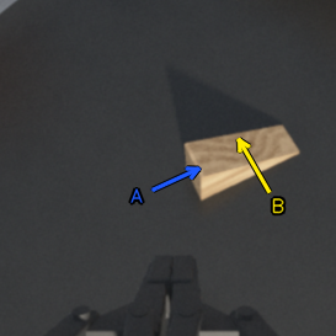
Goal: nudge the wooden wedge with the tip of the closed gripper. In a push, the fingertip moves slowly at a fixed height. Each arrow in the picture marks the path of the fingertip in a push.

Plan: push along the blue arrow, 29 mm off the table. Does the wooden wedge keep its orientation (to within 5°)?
Yes
